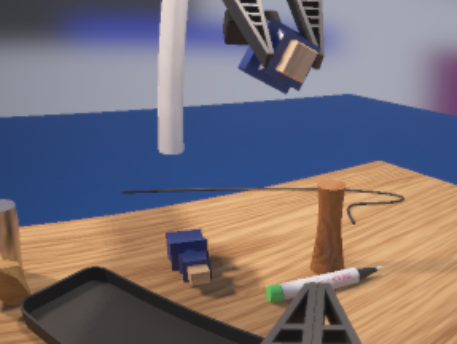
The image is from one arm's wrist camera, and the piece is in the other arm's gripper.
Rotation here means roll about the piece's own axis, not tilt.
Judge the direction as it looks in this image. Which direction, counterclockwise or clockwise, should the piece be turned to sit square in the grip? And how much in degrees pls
Counterclockwise, 27°
